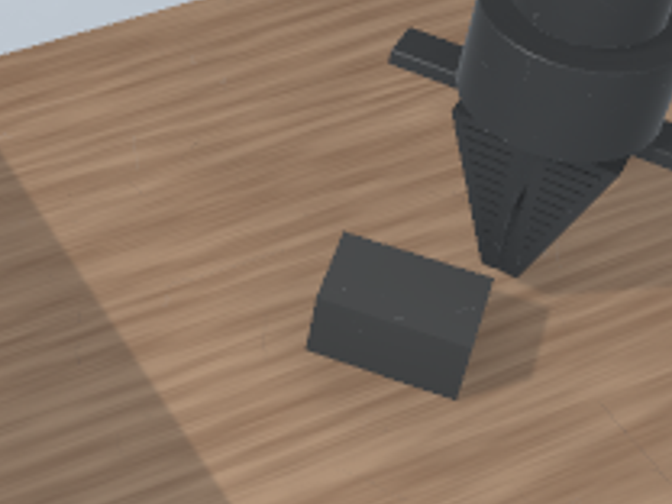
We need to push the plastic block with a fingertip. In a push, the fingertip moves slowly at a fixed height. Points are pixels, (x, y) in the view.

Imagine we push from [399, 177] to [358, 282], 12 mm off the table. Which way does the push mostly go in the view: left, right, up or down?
down

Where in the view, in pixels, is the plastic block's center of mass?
[398, 314]

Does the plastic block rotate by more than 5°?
Yes.
